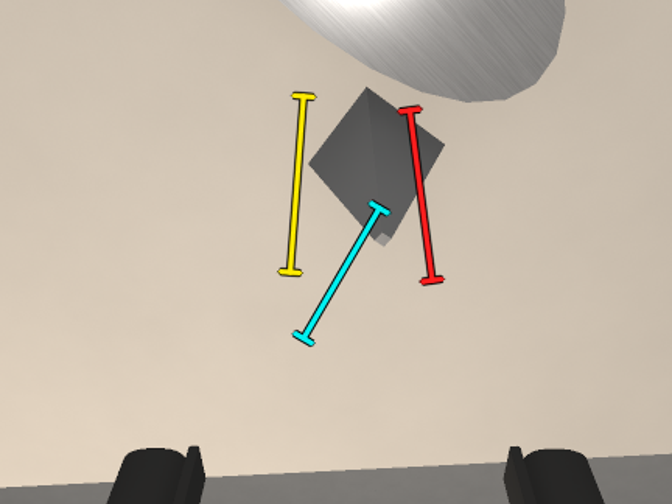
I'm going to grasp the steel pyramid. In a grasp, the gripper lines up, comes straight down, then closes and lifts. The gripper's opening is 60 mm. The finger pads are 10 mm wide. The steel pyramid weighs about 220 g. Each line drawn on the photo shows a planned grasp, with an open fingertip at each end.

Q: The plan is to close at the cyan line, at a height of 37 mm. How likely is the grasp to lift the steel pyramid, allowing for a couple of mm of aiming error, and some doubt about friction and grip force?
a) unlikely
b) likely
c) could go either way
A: a
